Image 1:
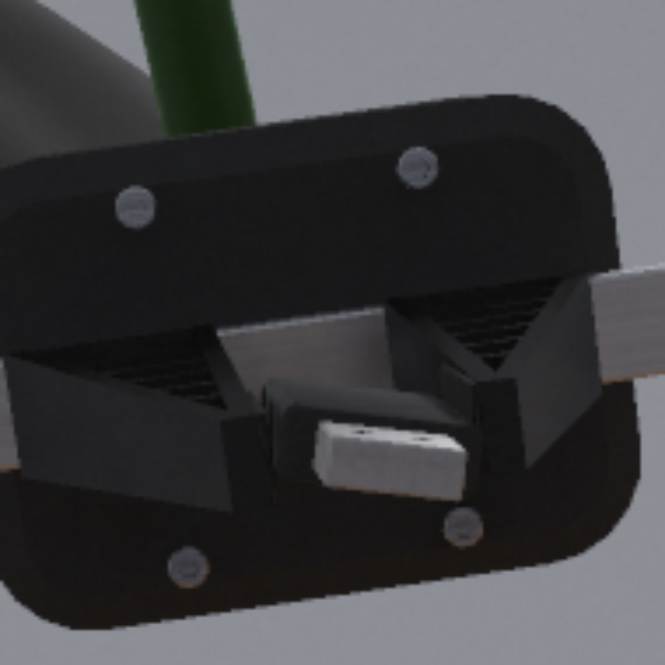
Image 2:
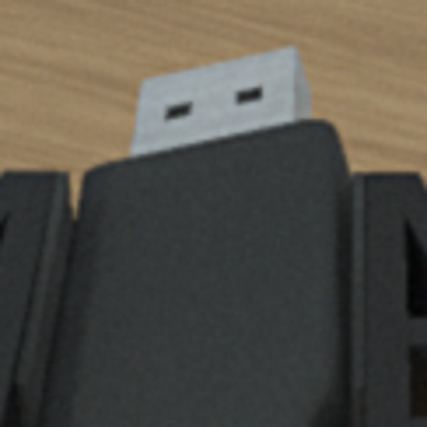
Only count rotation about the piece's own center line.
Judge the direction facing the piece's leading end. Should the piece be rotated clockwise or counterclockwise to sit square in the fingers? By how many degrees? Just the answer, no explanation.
15° counterclockwise
